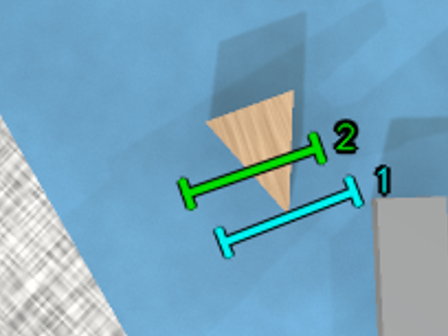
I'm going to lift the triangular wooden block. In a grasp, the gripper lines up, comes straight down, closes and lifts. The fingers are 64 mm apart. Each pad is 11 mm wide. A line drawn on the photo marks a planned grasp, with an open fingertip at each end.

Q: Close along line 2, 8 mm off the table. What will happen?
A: It's held firmly, and lifts cleanly.
